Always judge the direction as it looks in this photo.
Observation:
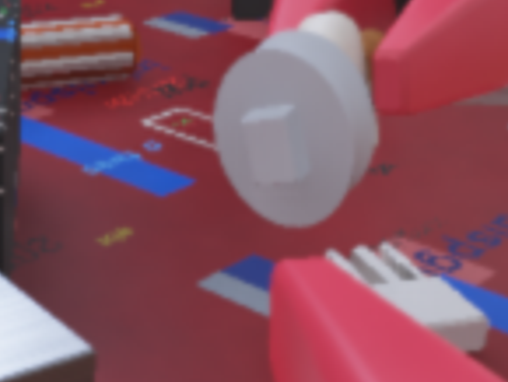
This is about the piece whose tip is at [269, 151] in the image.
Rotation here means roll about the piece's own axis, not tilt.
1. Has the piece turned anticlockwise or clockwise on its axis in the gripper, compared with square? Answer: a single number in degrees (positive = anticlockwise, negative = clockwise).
8
